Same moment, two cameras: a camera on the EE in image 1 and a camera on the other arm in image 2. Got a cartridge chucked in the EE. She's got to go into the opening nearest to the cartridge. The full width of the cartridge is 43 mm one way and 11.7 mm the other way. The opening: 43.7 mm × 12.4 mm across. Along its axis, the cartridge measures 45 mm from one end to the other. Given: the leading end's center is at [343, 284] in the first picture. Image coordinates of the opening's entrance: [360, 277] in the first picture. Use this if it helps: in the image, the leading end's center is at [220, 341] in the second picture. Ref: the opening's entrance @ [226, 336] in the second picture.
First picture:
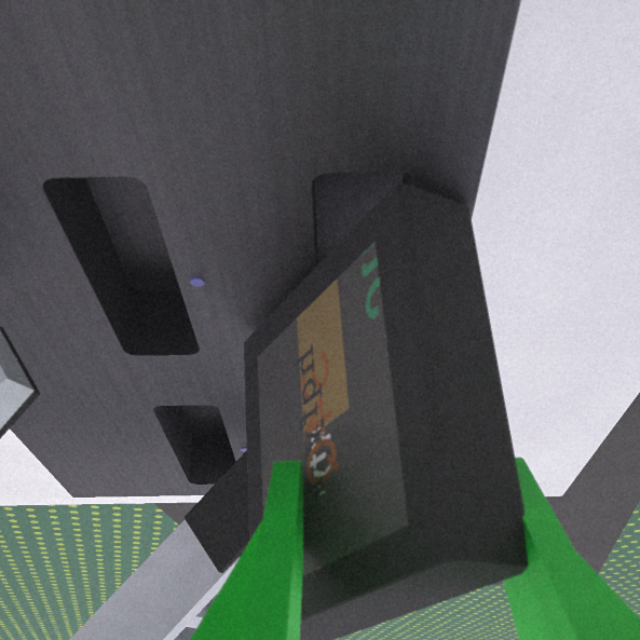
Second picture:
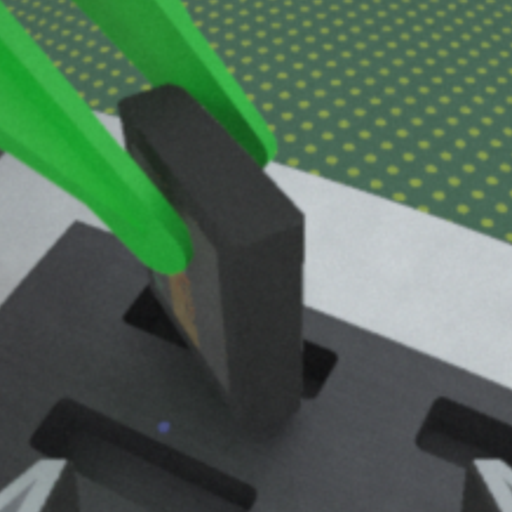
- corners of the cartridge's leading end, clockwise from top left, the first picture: [398, 179], [475, 207], [304, 359], [239, 345]
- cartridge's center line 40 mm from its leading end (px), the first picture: [370, 567]
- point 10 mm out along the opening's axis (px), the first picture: [362, 339]
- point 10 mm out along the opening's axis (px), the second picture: [222, 303]
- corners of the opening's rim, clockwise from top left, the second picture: [151, 278], [342, 354], [313, 403], [118, 320]
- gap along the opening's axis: 1.1 mm
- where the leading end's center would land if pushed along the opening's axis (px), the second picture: [220, 345]
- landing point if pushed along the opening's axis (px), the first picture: [343, 277]
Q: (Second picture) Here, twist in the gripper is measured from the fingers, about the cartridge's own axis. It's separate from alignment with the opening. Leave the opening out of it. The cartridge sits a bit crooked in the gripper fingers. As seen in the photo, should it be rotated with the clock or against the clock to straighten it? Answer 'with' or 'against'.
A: against
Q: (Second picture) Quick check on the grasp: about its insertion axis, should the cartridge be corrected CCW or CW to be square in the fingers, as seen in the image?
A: CCW
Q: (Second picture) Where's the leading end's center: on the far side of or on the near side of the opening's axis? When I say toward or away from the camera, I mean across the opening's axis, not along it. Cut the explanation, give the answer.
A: near side
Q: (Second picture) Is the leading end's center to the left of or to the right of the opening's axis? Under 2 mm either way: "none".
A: none
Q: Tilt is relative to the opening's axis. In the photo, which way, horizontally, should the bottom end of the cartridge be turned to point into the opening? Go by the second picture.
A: Right
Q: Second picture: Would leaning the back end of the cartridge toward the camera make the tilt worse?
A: No
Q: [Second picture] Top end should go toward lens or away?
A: toward
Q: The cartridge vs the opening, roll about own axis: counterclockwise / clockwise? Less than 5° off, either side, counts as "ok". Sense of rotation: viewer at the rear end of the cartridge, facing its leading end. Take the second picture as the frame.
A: clockwise
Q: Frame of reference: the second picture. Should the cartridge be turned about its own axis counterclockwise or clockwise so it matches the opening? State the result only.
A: counterclockwise
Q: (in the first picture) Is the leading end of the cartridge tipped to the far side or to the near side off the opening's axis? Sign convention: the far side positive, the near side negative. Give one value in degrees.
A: 0
